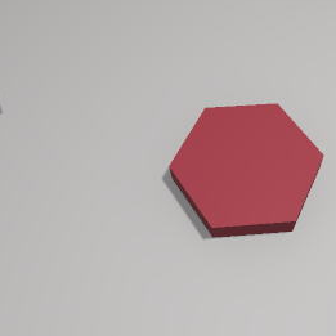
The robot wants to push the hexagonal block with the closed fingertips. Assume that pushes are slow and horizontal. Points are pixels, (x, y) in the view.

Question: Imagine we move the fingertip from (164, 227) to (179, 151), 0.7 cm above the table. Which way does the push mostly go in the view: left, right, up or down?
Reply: up

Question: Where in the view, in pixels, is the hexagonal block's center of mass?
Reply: (246, 167)

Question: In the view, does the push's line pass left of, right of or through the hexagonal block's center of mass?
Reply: Left of it

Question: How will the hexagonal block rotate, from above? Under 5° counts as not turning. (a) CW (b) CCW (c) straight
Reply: a
